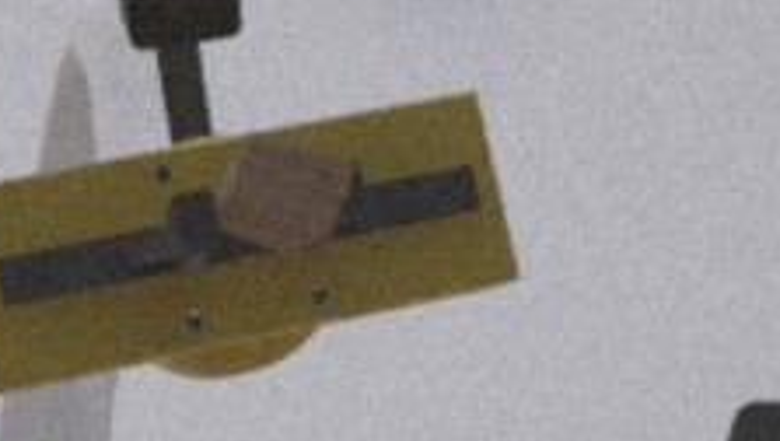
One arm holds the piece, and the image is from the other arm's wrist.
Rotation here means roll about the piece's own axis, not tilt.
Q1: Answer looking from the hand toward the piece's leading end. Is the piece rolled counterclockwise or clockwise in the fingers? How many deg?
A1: counterclockwise, 31°

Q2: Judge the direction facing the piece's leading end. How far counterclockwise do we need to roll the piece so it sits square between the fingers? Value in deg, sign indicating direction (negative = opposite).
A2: 31

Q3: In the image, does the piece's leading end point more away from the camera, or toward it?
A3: toward

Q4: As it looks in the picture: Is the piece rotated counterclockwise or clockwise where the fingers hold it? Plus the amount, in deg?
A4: clockwise, 31°

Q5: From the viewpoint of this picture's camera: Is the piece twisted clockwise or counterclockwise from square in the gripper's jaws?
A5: clockwise
